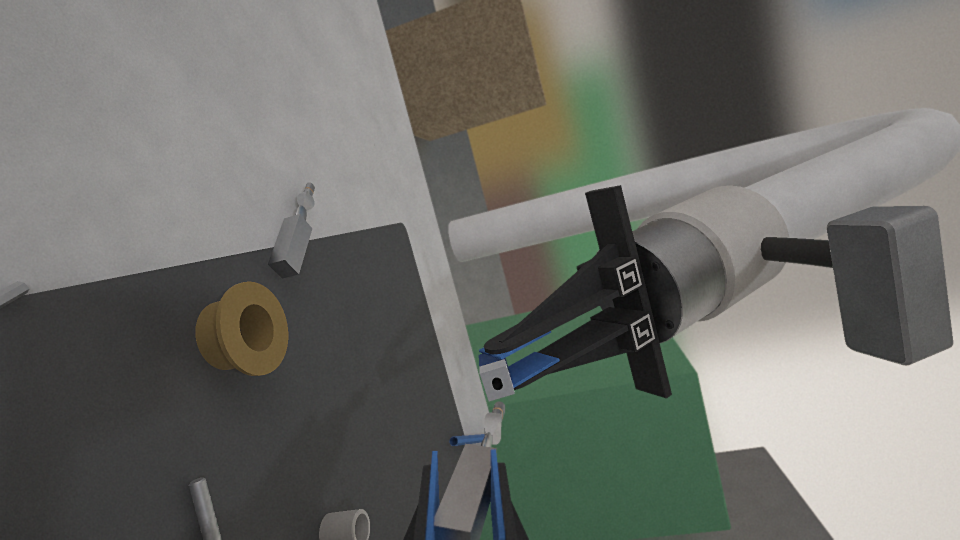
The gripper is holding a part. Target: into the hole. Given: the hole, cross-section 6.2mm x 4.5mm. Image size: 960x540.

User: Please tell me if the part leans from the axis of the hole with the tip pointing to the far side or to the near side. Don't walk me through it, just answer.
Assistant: Near side

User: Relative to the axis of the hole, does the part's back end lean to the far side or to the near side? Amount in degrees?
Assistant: Far side, 2.1 degrees

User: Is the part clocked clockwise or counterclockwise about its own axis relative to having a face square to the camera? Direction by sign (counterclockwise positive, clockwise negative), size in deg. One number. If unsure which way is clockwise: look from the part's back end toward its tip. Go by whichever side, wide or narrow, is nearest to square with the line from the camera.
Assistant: 16.0

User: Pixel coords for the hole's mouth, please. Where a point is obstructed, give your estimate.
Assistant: (497, 383)

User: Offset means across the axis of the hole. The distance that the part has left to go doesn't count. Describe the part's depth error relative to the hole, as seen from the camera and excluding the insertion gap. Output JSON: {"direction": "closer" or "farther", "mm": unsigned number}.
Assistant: {"direction": "closer", "mm": 3.5}

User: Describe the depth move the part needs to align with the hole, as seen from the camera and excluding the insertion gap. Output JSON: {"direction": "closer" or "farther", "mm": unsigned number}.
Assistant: {"direction": "farther", "mm": 3.5}

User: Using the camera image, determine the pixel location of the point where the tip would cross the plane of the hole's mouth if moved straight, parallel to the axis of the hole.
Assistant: (495, 376)

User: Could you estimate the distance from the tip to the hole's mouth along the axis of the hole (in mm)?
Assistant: 29.4 mm

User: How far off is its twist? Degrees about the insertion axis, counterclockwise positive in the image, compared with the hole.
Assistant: -17.7

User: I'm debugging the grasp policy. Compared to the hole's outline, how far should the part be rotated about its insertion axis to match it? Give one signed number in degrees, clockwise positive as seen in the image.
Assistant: -17.7°

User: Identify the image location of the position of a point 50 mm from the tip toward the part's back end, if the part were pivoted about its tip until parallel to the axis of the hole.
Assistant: (511, 492)

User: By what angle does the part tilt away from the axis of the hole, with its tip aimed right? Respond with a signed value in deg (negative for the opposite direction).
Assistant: 14.8

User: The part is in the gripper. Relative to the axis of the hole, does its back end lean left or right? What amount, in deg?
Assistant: Left, 14.8 degrees

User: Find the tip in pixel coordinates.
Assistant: (499, 407)

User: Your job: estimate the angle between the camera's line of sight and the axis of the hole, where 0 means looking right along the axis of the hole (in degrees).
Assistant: 24.7 degrees

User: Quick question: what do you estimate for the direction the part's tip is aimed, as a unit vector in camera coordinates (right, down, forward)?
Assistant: [0.22, -0.25, 0.94]

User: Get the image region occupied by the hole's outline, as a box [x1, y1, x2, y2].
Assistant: [491, 377, 502, 390]

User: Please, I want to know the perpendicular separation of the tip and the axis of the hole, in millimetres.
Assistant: 3.6 mm
